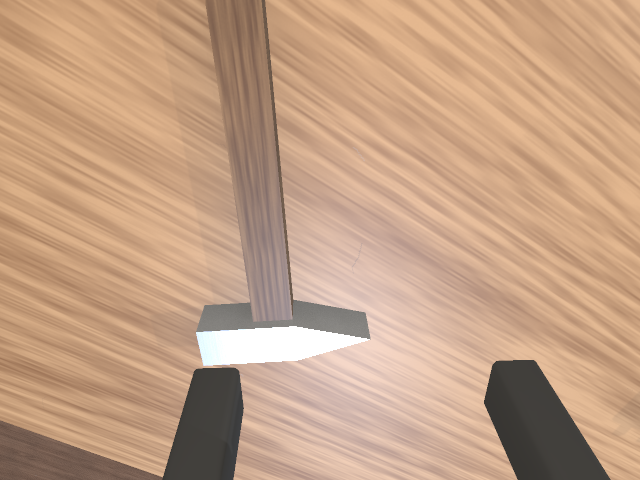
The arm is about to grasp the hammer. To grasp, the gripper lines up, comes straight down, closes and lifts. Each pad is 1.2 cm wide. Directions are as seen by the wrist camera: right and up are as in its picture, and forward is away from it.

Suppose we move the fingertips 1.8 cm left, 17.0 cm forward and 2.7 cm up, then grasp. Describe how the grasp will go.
A finger hits the hammer on the way in.

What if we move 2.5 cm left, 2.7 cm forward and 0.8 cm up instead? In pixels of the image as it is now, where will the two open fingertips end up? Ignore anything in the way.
(160, 319) and (346, 314)

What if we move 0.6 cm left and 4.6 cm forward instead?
(248, 334) and (407, 330)

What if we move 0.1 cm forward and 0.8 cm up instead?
(245, 344) and (486, 338)

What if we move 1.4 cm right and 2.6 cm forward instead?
(316, 351) and (502, 346)

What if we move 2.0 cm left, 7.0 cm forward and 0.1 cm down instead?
(219, 323) and (353, 320)
